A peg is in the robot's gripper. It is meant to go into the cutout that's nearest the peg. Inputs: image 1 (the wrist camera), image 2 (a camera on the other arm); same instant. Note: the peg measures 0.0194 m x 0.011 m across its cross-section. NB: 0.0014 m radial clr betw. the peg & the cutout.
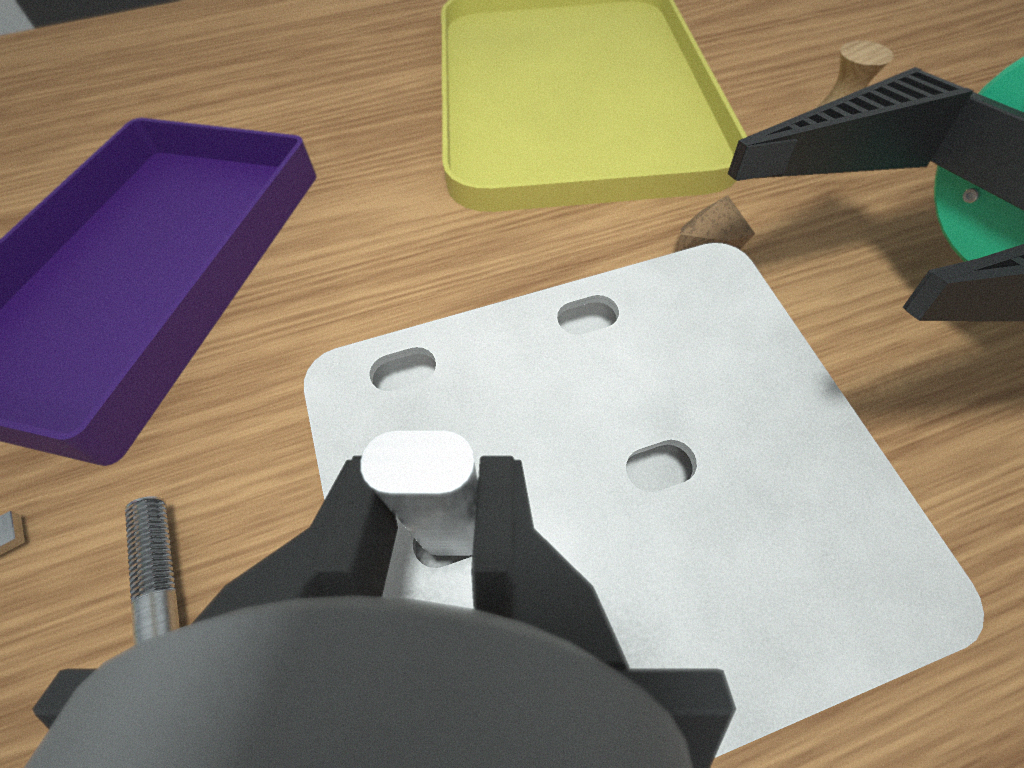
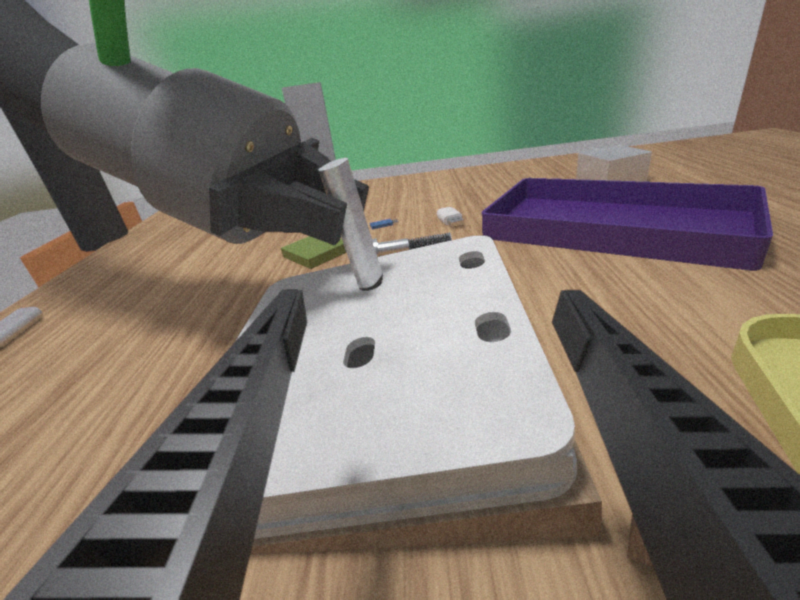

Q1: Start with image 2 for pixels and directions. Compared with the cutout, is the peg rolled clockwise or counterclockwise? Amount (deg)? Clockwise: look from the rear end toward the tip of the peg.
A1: 18.9° clockwise
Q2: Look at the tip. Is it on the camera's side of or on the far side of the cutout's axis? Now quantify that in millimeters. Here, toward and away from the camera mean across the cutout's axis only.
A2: 0.9 mm to the camera's side
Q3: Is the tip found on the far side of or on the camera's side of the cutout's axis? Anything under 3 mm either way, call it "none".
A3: none
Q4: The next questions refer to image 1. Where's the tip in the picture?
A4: x=453, y=535
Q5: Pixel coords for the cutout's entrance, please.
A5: x=451, y=537
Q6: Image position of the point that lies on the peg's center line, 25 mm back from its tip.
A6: x=443, y=514
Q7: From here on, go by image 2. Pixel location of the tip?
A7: x=370, y=279
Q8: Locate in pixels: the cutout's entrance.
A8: x=371, y=281
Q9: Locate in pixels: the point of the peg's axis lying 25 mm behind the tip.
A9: x=357, y=238
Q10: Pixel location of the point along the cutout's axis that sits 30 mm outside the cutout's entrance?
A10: x=355, y=233
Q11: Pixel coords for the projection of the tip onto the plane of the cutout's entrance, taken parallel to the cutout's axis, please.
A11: x=371, y=282
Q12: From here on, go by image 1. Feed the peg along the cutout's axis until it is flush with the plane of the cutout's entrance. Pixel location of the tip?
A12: x=454, y=536
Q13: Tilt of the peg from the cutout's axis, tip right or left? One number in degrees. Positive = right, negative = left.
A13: 0.0
